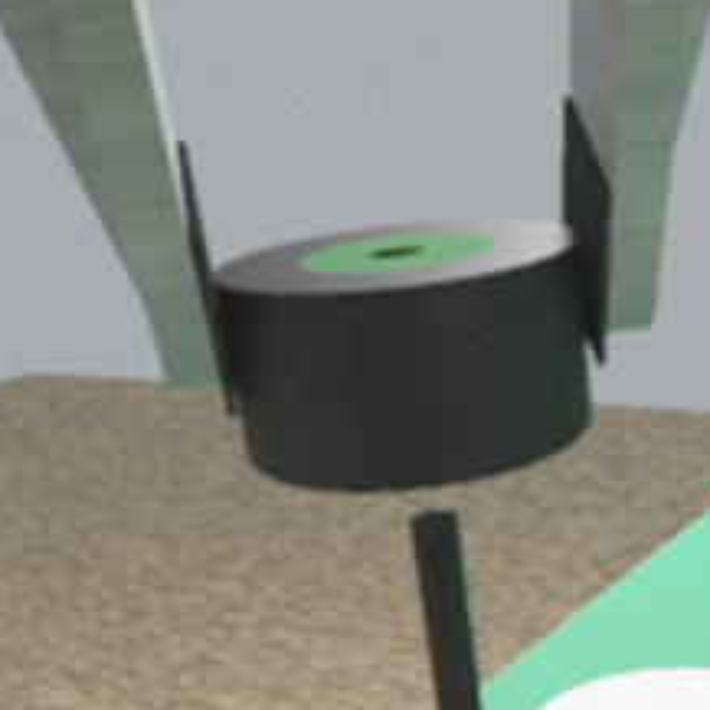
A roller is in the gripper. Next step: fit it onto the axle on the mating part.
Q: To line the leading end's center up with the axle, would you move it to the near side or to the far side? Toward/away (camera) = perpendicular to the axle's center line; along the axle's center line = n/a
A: Near side
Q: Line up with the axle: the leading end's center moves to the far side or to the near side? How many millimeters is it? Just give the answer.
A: Near side, 5.8 mm
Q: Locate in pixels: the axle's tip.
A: [433, 518]
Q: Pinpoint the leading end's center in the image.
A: [421, 439]
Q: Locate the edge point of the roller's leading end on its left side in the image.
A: [249, 460]
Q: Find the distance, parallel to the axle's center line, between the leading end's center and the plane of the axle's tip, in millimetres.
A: 6.7 mm
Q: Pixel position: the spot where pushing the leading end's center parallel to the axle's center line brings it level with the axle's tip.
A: [430, 501]
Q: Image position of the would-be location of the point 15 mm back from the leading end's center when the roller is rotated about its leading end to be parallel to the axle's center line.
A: [401, 292]
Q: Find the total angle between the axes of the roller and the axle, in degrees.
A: 0°
